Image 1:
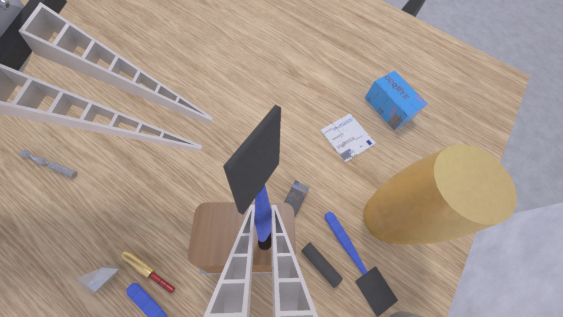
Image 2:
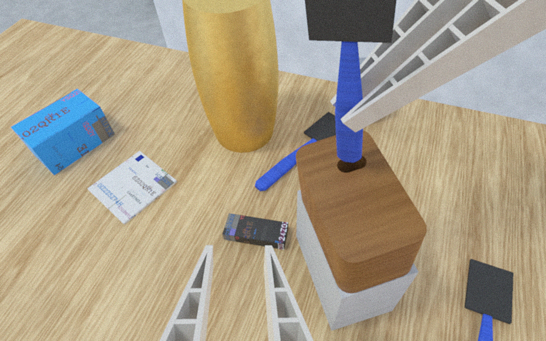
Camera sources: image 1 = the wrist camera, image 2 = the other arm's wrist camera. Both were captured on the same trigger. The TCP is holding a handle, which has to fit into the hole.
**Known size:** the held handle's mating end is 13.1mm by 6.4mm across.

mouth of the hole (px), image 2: (351, 163)

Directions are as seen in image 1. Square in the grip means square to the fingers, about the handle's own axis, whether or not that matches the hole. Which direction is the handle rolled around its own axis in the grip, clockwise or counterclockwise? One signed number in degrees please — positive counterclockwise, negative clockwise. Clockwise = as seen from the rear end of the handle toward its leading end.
-32

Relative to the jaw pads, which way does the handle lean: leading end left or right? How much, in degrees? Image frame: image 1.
right, 2 deg
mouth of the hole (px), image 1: (265, 238)
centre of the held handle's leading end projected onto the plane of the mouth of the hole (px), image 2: (349, 164)
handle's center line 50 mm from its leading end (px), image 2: (349, 94)
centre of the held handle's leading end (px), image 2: (349, 159)
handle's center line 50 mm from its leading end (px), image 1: (262, 209)
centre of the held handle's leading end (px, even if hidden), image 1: (265, 234)

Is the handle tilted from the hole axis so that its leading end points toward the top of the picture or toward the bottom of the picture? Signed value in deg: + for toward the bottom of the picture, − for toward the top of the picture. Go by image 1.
2
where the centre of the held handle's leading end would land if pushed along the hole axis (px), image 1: (264, 236)

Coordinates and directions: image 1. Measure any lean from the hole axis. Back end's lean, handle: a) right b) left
b
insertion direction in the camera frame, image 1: [-0.08, 0.51, 0.86]
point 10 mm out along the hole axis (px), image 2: (352, 152)
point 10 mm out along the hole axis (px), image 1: (265, 235)

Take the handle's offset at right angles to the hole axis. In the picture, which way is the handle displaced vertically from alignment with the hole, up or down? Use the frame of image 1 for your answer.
Up

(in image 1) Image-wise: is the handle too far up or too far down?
Too far up
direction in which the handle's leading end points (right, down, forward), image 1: [-0.04, 0.55, 0.84]
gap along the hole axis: 4.9 mm

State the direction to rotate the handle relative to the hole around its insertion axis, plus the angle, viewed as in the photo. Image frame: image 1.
counterclockwise, 32°

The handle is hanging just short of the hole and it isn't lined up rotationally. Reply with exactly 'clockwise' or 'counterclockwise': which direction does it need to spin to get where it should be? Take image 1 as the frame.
counterclockwise
